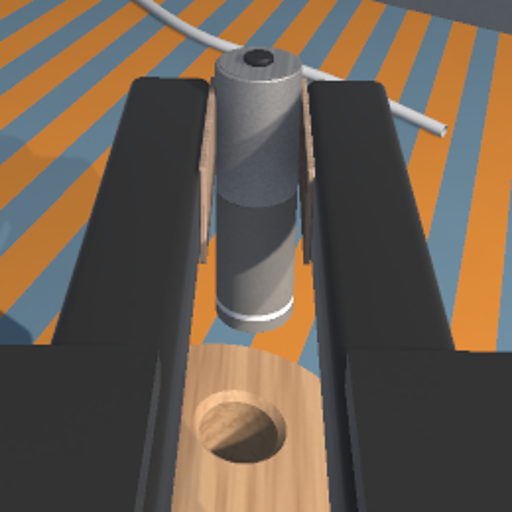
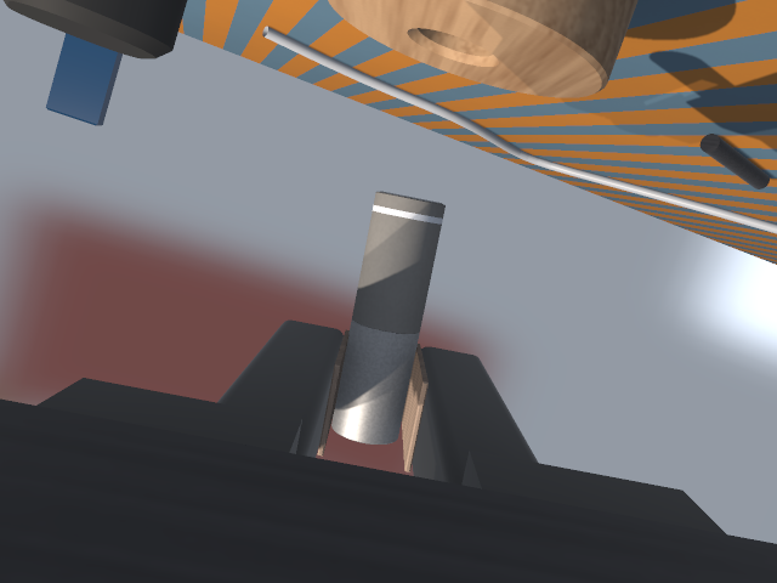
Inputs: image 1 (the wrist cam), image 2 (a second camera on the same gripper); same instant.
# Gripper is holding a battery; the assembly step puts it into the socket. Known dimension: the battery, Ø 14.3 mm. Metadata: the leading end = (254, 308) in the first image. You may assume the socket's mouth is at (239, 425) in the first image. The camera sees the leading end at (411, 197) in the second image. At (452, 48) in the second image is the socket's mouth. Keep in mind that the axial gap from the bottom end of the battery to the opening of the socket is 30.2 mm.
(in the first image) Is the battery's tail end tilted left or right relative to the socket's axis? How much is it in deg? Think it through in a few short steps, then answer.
Leading end at (254, 308)
50 mm back along its center line: (258, 61)
If it were straight, that would be at (300, 65)
The difference has a component of 41.7 px left
At about 6.13 px/mm, that's 41.7 / 6.13 = 6.8 mm
Its tail end leans asin(6.8 / 50) = 8° that way, so its leading end points right
=> left, 8°
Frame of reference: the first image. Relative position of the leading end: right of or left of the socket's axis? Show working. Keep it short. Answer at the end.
Leading end at (254, 308), socket at (239, 425)
Gap along the axis ≈ 30.2 mm
Pushed straight in, it lands at (231, 429)
Its miss has a component of 7.6 px left
Scale that way ≈ 5.02 px/mm
Offset = 7.6 / 5.02 = 1.5 mm
=> left
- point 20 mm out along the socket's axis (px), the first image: (254, 347)
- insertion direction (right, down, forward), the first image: [-0.16, 0.90, 0.41]
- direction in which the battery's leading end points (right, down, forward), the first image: [-0.02, 0.91, 0.41]
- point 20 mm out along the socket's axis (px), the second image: (419, 146)
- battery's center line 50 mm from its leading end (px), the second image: (364, 432)
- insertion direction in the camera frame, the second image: [0.32, -0.94, -0.12]
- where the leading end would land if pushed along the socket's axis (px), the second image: (461, 49)
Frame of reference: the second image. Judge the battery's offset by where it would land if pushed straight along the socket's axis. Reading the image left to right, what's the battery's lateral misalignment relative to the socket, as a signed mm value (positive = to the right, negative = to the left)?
+1.7 mm
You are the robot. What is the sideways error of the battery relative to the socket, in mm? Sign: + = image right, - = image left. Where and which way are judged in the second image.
+1.7 mm
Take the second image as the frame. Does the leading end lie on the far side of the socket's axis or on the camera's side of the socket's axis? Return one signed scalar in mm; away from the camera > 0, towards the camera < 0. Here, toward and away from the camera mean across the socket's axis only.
-1.2
